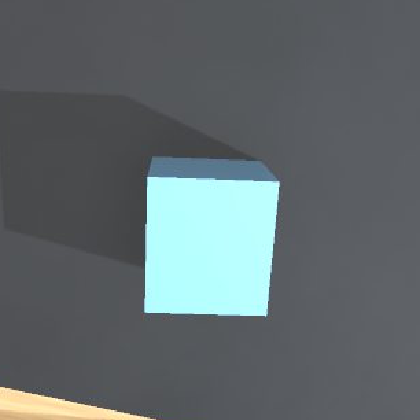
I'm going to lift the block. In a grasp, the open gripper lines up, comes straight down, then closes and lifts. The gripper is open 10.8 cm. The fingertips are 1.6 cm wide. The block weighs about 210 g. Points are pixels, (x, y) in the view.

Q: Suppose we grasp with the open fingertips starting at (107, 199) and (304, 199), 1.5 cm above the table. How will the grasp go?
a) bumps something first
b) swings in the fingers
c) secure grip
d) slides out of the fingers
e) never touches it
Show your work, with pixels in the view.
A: Way in: clear.
The fingers overlap it by 4.3 cm from their tips.
Width at the pads: 6.0 cm
Once gripped, the pads press on it head-on.
Weight: about 210 g
Center of mass: (206, 231), 1.4 cm horizontally from the middle of where it's gripped
The pads can hold that.
Answer: c
